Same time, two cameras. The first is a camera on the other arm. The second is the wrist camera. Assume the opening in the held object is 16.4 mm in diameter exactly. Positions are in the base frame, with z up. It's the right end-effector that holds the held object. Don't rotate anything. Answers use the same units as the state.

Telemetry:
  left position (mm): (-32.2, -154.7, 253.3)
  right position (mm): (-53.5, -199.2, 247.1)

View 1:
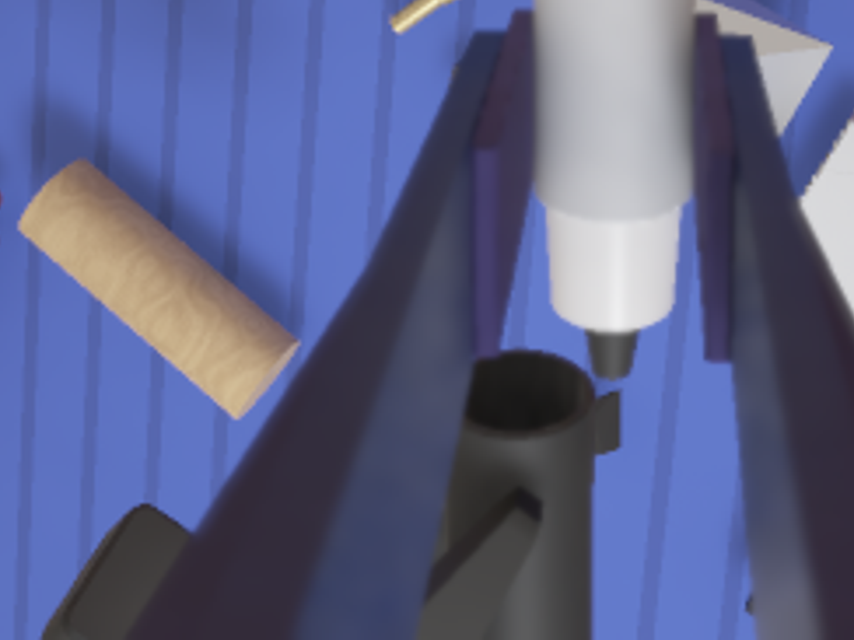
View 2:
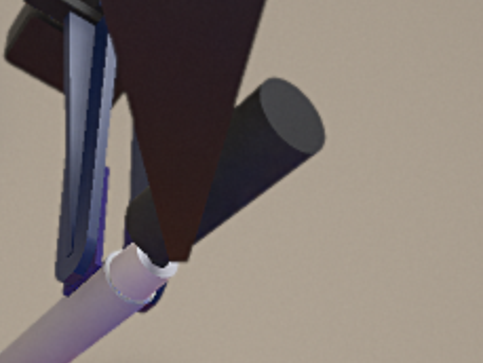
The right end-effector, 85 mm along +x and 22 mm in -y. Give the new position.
(31.5, -221.2, 247.1)
